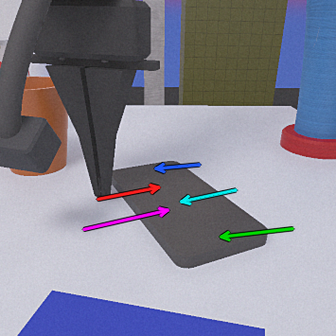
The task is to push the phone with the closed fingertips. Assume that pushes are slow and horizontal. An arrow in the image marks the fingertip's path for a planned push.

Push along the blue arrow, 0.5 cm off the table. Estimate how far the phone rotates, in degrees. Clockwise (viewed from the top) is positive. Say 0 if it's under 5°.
-15
